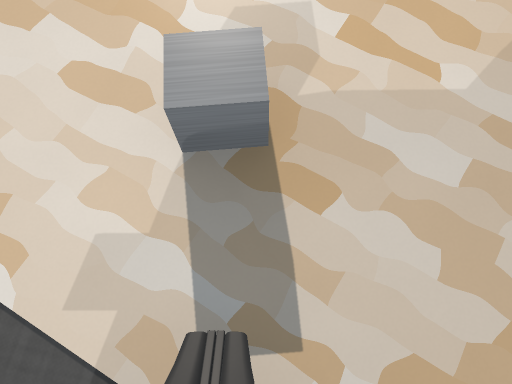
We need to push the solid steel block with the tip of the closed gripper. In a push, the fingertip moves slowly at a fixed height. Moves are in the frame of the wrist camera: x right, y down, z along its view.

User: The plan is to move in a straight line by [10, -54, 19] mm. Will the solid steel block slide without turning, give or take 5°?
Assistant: No
